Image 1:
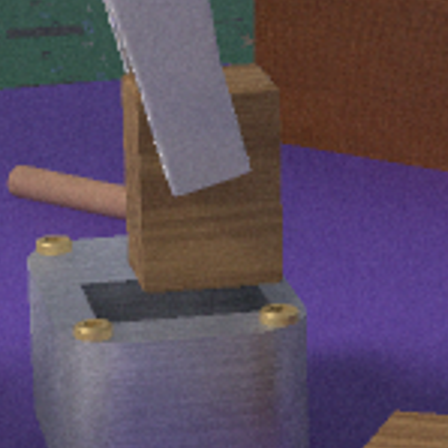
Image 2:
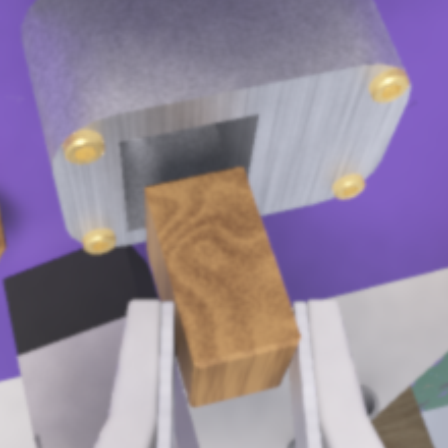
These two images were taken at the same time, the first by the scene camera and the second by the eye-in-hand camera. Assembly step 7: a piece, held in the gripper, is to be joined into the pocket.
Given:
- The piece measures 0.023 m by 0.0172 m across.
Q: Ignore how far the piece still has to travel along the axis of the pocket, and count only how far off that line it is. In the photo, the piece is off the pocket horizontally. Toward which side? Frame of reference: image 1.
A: The right side
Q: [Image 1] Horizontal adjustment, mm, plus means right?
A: -5.0 mm
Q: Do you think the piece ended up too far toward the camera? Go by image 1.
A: No
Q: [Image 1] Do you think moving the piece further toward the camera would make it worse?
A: No
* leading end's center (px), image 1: [204, 275]
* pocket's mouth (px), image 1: [175, 296]
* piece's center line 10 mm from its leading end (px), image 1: [203, 216]
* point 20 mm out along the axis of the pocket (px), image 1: [171, 180]
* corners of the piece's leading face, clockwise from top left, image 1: [133, 267], [259, 257], [277, 283], [147, 293]
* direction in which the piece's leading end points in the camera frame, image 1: [0.06, 0.94, 0.34]
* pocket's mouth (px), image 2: [187, 178]
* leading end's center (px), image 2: [191, 209]
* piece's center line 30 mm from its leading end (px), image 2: [237, 360]
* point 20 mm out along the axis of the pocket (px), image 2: [218, 277]
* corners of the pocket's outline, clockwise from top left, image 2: [119, 142], [259, 113], [243, 206], [127, 231]
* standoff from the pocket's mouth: 3.4 mm
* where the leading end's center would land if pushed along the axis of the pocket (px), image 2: [186, 193]
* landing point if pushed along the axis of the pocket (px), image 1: [205, 294]
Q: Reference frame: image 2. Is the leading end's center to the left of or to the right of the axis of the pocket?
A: left
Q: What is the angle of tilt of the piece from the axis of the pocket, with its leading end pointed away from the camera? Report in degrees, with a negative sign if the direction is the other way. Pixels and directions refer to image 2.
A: 0
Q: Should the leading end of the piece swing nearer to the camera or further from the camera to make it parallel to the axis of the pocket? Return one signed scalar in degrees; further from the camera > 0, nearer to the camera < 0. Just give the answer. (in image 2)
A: 0
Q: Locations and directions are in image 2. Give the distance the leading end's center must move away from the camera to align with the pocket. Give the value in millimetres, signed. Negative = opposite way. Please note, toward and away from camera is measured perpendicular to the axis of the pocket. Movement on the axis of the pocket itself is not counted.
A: -4.9
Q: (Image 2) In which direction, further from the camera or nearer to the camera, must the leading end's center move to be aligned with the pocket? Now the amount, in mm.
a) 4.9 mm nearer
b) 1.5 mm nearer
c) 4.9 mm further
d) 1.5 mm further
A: a
